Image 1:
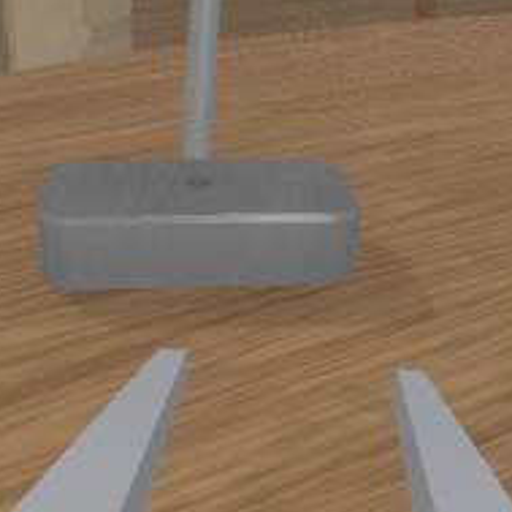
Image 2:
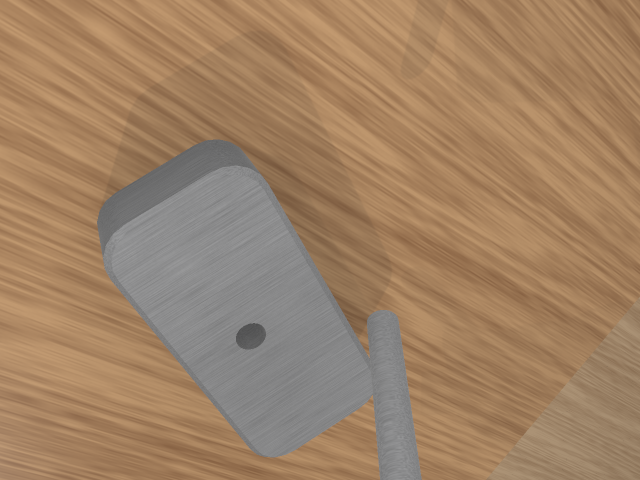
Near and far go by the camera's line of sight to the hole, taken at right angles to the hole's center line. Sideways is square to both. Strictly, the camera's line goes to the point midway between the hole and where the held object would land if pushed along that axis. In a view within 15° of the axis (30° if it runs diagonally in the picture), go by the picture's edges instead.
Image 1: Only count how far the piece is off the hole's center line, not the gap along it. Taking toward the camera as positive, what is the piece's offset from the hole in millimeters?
36 mm
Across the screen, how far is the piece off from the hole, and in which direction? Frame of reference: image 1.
1 mm to the left
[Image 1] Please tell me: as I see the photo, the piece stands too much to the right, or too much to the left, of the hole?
Too much to the left
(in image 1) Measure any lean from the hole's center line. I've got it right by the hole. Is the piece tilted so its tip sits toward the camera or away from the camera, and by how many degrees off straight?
Tip toward the camera, 20.9°
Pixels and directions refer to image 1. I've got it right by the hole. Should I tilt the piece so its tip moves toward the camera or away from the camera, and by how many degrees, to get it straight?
Tip away from the camera, 20.9°
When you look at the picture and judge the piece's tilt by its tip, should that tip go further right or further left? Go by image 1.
The tip should go further right.
